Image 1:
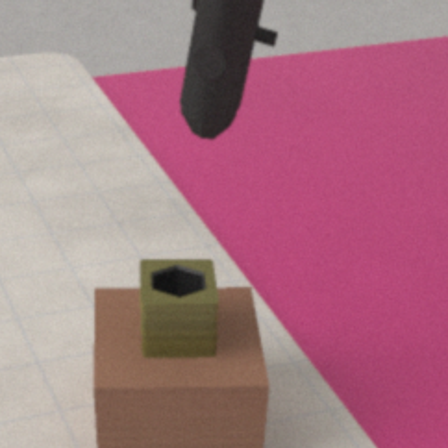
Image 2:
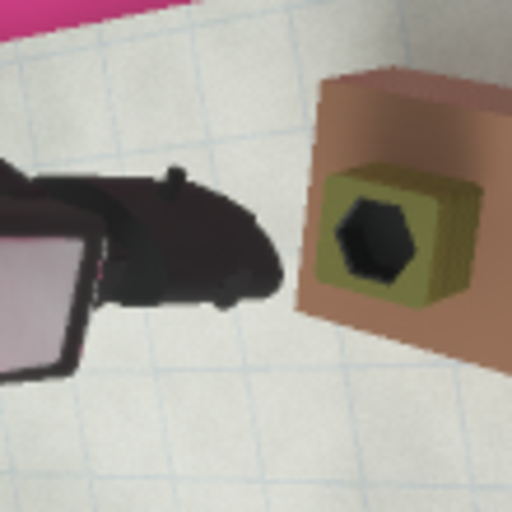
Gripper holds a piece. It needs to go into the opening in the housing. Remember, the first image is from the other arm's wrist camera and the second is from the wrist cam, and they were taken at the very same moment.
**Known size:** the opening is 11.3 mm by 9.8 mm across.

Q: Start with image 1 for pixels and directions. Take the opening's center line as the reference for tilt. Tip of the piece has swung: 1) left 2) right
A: 1

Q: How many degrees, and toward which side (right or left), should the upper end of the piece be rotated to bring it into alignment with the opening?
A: 10° to the left

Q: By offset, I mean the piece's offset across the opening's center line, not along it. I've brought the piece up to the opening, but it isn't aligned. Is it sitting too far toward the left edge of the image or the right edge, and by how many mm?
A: The right edge, 4.3 mm

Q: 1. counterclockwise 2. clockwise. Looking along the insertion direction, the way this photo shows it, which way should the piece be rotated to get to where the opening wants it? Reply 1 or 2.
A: 1

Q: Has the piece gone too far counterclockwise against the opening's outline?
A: No

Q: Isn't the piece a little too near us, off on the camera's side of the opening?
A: No

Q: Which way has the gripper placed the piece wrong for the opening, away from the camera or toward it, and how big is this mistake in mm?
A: Away from the camera, 3.3 mm.
